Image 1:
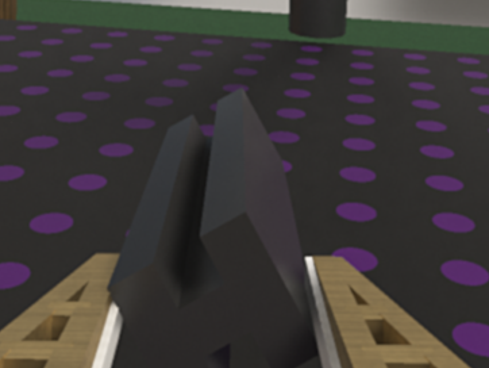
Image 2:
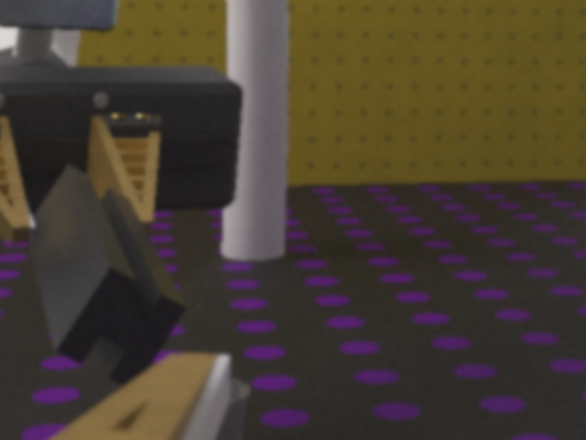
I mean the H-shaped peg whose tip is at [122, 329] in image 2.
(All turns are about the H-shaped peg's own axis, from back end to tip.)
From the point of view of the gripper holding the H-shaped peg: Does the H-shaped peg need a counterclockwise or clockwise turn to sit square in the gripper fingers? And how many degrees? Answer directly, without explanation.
30 degrees clockwise
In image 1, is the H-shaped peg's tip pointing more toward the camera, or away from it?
away
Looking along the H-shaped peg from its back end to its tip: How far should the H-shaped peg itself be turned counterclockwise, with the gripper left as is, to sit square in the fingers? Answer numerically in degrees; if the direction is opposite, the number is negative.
-30
